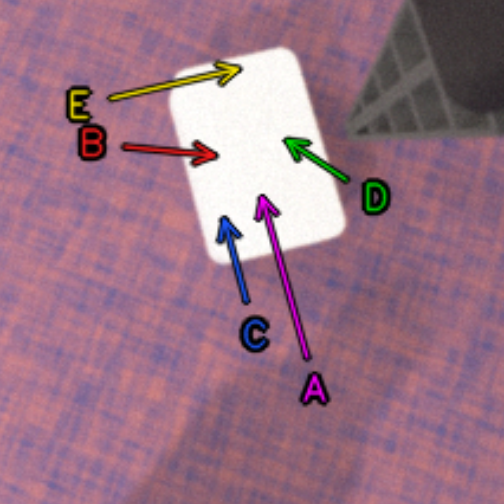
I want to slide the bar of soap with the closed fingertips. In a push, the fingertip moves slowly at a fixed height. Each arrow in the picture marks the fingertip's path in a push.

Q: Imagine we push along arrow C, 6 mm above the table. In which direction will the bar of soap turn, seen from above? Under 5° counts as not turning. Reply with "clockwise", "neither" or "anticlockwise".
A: clockwise

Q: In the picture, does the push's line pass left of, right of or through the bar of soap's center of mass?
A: Left of it

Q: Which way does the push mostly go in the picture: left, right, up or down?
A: up

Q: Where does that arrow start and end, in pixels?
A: From (246, 301) to (224, 220)
